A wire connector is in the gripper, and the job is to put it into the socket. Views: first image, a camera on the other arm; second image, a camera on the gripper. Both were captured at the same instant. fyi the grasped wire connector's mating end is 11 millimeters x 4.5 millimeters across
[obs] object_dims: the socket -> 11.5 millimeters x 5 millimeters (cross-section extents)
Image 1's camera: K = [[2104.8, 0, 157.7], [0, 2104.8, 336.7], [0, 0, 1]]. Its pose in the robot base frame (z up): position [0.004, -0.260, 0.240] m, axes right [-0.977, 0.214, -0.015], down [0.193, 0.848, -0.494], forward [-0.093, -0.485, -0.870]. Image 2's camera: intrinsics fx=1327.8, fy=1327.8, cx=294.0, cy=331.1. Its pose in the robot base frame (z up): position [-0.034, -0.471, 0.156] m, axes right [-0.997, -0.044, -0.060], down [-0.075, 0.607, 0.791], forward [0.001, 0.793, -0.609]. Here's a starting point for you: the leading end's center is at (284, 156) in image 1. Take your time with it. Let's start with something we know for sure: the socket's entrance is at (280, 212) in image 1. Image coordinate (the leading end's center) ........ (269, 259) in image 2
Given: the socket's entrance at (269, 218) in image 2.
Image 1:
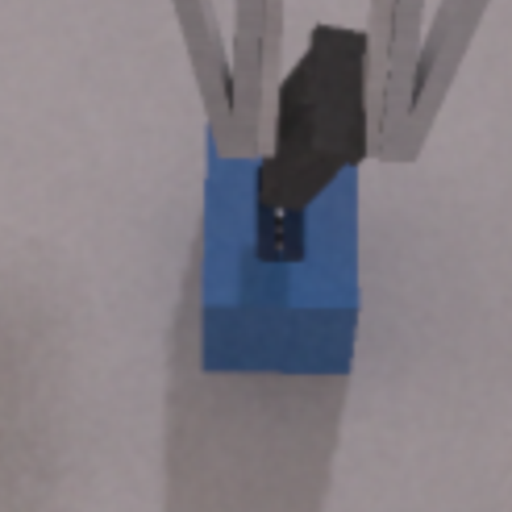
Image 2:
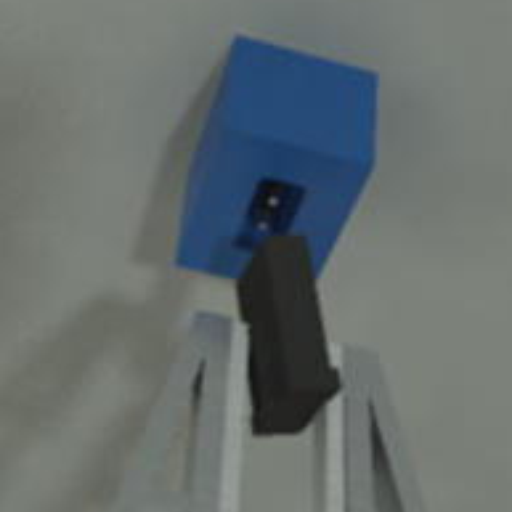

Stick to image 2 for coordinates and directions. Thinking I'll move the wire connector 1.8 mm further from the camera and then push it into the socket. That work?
Not yet. Tilt the wire connector's tail end 14° to the left and 15° nearer to the camera, pivoting on its leading end. Then make that move, and guide it straight in.
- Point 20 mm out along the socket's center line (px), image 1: (288, 93)
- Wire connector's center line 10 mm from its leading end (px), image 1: (318, 116)
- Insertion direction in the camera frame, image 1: [0.01, 0.49, 0.87]
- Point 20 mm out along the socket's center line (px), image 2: (253, 376)
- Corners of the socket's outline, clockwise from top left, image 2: (261, 175), (308, 187), (276, 258), (231, 247)
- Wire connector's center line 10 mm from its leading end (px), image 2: (285, 353)
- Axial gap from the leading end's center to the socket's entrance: 7.1 mm
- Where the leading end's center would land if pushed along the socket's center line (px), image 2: (274, 206)
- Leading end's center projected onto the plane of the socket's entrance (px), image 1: (281, 196)
